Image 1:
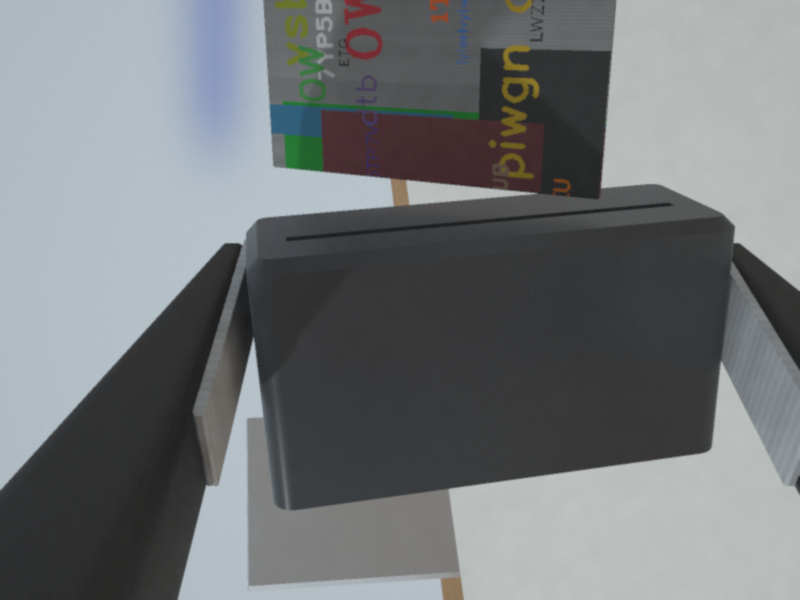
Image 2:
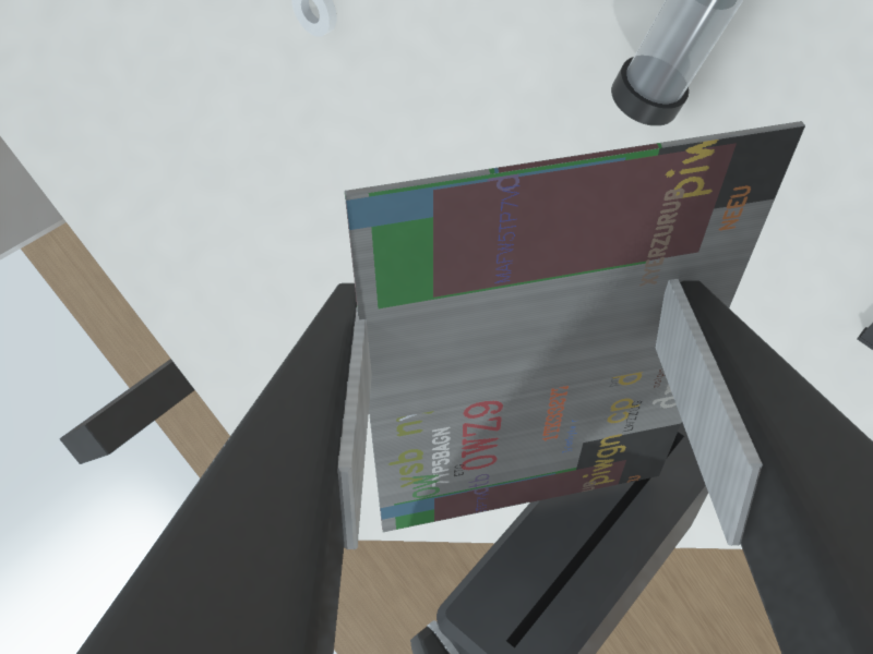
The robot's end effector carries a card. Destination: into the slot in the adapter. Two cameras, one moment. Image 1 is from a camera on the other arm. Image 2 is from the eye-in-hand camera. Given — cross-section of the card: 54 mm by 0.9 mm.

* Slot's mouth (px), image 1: (485, 221)
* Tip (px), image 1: (422, 181)
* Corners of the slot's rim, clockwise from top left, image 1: (288, 237), (665, 202), (672, 206), (289, 241)
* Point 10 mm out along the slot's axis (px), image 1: (485, 148)
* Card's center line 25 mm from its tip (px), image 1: (423, 6)
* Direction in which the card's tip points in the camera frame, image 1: [0.01, 0.94, 0.35]
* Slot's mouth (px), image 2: (601, 531)
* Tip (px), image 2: (523, 502)
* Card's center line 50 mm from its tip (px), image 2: (550, 345)
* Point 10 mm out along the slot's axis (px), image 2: (608, 509)
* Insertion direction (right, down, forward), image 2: [0.02, 0.58, 0.81]
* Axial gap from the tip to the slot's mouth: 3 mm
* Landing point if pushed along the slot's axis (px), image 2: (522, 508)
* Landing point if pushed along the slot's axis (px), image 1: (423, 201)

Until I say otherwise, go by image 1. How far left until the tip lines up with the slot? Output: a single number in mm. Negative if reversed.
-9

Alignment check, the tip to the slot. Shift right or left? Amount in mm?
Right, 9 mm

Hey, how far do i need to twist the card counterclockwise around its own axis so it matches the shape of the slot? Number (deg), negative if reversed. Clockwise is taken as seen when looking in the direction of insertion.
36

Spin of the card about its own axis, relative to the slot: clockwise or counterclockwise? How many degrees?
Clockwise, 36°

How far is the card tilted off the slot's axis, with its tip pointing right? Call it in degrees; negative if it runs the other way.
-2

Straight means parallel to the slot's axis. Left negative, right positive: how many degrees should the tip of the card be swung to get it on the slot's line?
2°

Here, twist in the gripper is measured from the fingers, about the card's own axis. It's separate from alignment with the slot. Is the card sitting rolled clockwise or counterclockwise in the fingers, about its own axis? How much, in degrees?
Counterclockwise, 12°

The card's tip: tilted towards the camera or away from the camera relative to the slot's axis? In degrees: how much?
Towards, 1°

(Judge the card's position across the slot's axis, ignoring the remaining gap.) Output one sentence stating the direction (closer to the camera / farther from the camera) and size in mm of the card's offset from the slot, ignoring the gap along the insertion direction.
The card is 12 mm farther from the camera.

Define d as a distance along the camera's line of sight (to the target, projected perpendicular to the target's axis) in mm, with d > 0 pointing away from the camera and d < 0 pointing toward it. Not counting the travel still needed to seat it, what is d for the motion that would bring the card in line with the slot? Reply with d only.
-12
